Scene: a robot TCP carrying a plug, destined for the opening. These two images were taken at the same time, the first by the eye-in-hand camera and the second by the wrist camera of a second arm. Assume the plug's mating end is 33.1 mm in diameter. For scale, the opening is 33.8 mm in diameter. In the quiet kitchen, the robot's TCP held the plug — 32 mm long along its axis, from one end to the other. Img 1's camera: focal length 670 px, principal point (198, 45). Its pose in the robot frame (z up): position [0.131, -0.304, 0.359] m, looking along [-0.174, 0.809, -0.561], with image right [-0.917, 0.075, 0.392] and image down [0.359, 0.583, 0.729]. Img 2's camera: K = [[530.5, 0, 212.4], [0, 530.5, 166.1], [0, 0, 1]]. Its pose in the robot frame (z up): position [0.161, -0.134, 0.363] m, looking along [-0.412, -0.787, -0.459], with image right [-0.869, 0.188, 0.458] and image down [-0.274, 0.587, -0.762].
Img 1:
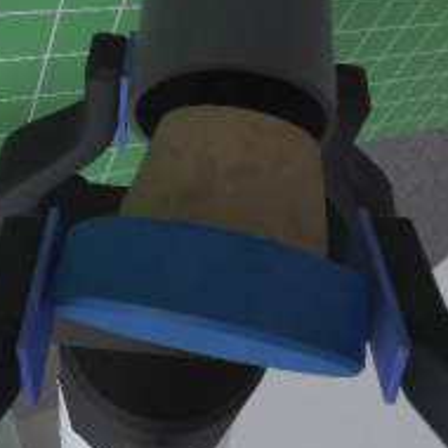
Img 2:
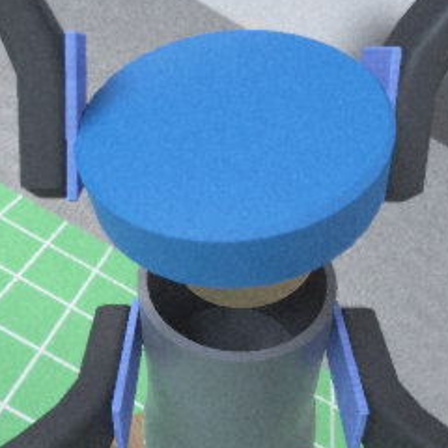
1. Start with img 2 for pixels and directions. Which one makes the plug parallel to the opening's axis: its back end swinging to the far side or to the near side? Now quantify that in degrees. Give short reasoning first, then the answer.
If it were straight, the plug would be seen about 45° from end-on
It's seen about 37° from end-on
Its back end leans 45 - 37 = 8° to the near side, so its leading end points to the far side
Answer: Far side, 8°
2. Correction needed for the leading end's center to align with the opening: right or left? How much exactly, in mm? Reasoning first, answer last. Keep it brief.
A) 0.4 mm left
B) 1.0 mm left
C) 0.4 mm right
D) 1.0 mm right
Leading end at (243, 243), opening at (236, 273)
Gap along the axis ≈ 4.9 mm
Pushed straight in, it lands at (242, 261)
Its miss has a component of 5.4 px right
Scale that way ≈ 5.26 px/mm
Offset = 5.4 / 5.26 = 1.0 mm
Answer: B
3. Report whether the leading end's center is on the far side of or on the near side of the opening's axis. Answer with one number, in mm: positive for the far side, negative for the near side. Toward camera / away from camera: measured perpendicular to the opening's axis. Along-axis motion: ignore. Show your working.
Img 2: leading end at (243, 243), opening at (236, 273)
Img 1: leading end at (238, 140), opening at (229, 122)
Let g be the gap along the axis, d the offset away from img 2's camera, and s the offset to the right in img 2
s ≈ 1.0 mm
In img 2 it looks 5.6 mm out along the axis: 0.67 g + 0.74 d - 0.01 s = 5.6
In img 1 it looks 2.9 mm out along the axis: 0.87 g - 0.47 d + 0.1 s = 2.9
Solving: g = 4.9 mm, d = 3.1 mm
Answer: 3.1
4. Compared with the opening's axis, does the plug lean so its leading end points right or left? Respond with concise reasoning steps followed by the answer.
Leading end at (243, 243)
30 mm back along its center line: (230, 119)
If it were straight, that would be at (252, 103)
The difference has a component of 20.0 px left
At about 6.65 px/mm, that's 20.0 / 6.65 = 3.0 mm
Its back end leans asin(3.0 / 30) = 6° that way, so its leading end points right
Answer: Right
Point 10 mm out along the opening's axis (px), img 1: (227, 175)
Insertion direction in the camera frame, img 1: [0.07, -0.81, 0.58]
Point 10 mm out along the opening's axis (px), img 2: (238, 234)
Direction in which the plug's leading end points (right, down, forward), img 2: [0.10, 0.71, 0.70]
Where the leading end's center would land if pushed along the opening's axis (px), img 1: (239, 115)
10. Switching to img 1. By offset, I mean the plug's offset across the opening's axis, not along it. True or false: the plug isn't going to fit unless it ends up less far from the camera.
False
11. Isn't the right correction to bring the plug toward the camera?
No
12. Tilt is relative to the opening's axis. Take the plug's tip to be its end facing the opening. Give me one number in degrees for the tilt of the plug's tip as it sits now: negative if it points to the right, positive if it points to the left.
-7°
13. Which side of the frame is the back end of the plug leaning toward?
Left
